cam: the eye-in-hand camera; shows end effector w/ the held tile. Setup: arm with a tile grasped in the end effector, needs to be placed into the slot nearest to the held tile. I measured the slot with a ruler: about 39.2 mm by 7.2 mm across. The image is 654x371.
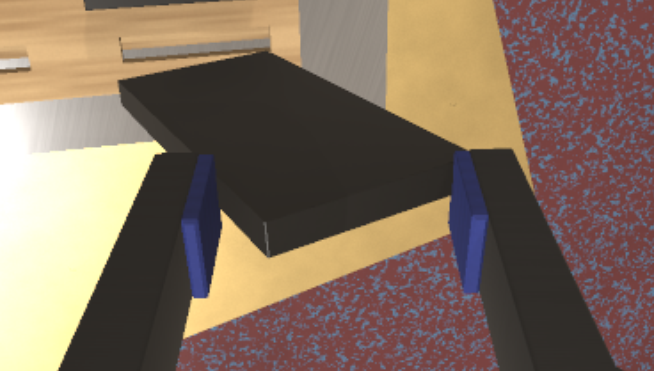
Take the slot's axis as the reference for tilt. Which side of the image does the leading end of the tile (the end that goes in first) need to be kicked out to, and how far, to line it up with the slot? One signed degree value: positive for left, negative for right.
-19°
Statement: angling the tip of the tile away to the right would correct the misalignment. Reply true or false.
true
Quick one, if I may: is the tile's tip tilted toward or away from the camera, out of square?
Away
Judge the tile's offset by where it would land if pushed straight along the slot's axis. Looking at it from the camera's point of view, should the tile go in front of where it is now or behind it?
front
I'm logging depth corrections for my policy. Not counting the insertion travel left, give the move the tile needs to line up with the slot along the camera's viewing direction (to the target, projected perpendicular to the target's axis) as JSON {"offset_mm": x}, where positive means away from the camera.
{"offset_mm": -1.5}
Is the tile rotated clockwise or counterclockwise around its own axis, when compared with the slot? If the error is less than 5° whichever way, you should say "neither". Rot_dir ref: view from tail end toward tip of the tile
neither
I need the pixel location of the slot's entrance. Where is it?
(197, 44)
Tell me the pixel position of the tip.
(197, 76)
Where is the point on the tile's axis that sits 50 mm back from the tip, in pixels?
(287, 139)
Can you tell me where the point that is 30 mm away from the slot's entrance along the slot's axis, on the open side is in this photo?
(201, 90)
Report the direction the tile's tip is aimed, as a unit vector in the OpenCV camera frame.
[-0.51, -0.29, 0.81]
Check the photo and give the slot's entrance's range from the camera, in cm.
19.7 cm
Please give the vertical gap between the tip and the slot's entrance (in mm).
18.0 mm
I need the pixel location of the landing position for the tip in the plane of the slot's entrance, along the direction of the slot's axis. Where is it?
(195, 49)
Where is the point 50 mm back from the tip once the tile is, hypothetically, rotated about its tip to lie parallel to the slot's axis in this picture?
(204, 182)
